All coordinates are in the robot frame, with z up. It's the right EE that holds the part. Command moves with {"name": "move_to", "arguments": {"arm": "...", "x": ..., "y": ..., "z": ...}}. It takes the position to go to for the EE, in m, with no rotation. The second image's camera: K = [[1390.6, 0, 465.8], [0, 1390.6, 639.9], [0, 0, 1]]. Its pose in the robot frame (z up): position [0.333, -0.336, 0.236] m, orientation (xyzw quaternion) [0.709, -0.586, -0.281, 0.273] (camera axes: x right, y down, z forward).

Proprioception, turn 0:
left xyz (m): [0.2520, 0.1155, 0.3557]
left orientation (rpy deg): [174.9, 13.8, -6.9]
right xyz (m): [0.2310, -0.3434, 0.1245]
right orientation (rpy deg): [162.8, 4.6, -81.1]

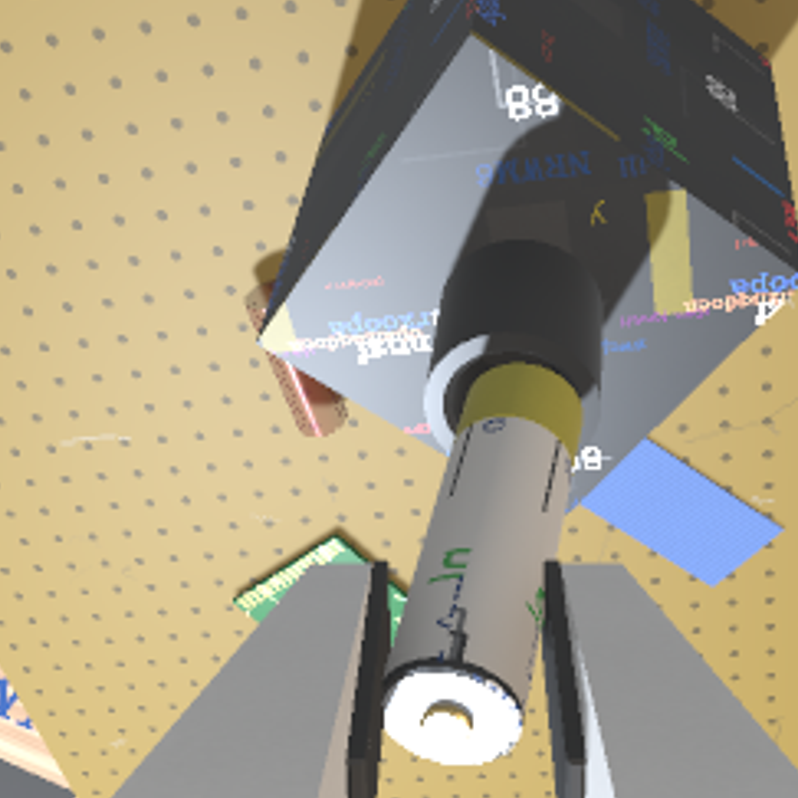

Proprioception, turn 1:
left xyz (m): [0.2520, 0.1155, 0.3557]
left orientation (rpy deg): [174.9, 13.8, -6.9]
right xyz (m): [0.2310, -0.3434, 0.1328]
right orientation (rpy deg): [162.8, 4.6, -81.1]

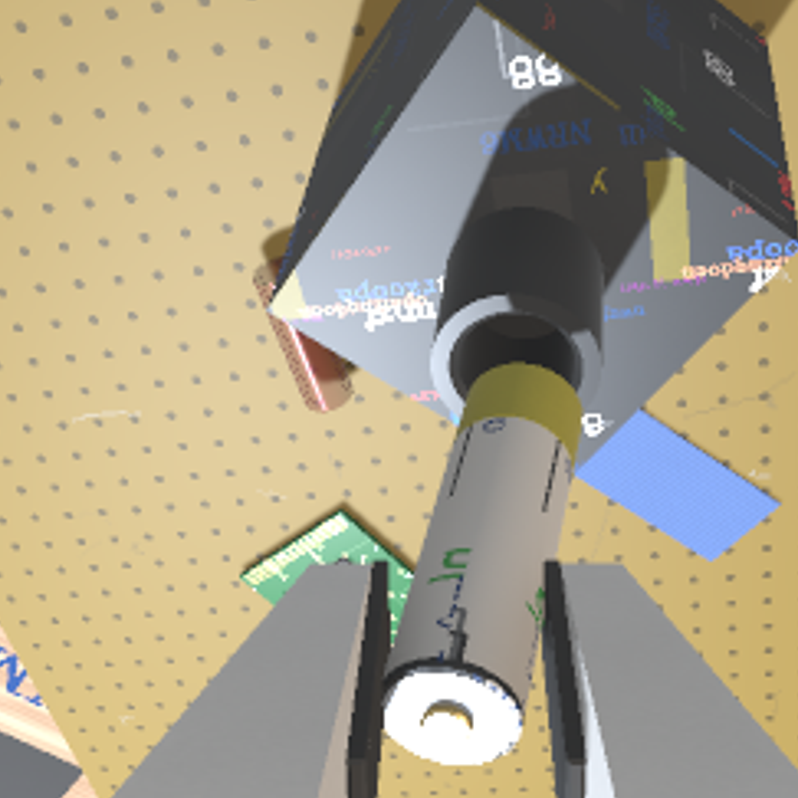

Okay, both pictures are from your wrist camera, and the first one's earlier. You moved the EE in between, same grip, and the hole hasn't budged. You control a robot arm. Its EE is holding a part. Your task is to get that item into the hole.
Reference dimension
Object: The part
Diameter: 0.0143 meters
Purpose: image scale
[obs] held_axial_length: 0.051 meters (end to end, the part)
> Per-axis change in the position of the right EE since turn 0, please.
[0.0000, 0.0000, 0.0083]
